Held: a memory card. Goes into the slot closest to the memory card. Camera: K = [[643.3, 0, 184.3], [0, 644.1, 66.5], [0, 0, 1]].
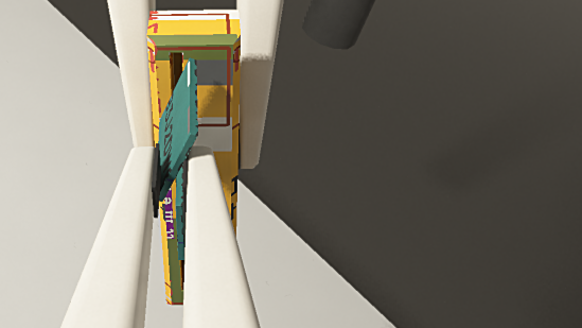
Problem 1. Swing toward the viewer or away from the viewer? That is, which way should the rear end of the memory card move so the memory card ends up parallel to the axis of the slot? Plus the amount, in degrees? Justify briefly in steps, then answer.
Leading end at (177, 91)
30 mm back along its center line: (175, 163)
If it were straight, that would be at (173, 162)
The difference has a component of 1.0 px away from the viewer
At about 3.04 px/mm, that's 1.0 / 3.04 = 0.3 mm
Its rear end leans asin(0.3 / 30) = 1° that way, so its leading end points toward the viewer
So: toward, 1 degree
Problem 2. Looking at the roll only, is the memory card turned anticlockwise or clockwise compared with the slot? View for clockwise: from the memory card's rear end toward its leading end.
clockwise
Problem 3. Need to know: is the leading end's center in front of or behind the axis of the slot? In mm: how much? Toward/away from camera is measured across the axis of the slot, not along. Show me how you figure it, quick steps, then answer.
Leading end at (177, 91), slot at (177, 89)
Gap along the axis ≈ 3.7 mm
Pushed straight in, it lands at (177, 83)
Its miss has a component of 6.0 px toward the viewer
Scale that way ≈ 2.8 px/mm
Offset = 6.0 / 2.8 = 2.1 mm
So: in front, 2.1 mm
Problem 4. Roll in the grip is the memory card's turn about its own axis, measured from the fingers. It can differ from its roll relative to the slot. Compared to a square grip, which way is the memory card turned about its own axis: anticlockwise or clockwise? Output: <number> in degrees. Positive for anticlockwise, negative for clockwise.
-23
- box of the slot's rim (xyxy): [170, 52, 184, 123]
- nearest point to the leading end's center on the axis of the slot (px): (177, 97)
